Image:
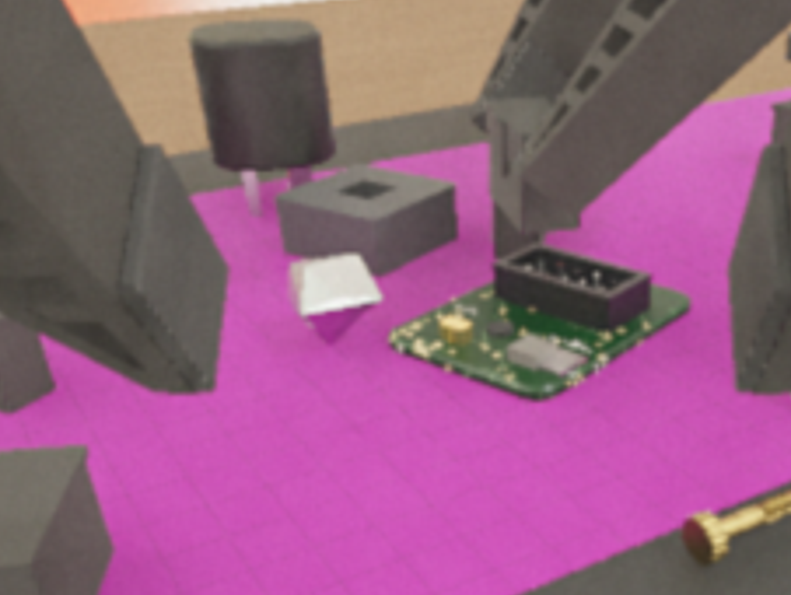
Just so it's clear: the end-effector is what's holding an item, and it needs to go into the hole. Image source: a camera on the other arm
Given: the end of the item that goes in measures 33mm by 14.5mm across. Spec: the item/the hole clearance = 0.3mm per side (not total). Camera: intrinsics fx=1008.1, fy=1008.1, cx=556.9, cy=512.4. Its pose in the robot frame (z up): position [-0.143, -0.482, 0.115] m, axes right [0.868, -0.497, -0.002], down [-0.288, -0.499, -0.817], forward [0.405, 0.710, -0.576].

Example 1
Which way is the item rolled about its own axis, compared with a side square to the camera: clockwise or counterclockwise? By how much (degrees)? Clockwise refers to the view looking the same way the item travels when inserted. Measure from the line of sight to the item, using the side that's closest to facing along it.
Counterclockwise, 15.7°
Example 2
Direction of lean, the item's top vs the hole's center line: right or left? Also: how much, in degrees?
Right, 0.7°
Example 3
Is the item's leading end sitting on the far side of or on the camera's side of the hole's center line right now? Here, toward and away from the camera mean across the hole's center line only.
Camera's side
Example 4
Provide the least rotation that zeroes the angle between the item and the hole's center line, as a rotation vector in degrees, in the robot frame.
[0, -1, 0]
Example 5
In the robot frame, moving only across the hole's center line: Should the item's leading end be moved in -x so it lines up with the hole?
No
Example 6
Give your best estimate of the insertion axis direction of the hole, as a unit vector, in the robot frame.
[0.00, 0.00, -1.00]
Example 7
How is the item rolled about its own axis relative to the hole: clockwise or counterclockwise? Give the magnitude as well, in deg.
Clockwise, 35.8°
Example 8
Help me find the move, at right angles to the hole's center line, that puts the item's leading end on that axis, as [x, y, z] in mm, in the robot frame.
[14.0, 5.2, 0.0]
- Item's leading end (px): (533, 210)
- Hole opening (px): (571, 268)
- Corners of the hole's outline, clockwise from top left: (504, 262), (538, 246), (640, 274), (607, 292)
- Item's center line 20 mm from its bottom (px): (532, 125)
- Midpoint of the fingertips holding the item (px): (518, 164)
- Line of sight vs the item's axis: 72.3°
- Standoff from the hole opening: 19 mm
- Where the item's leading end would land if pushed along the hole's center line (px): (534, 285)
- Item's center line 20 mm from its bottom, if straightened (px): (531, 125)
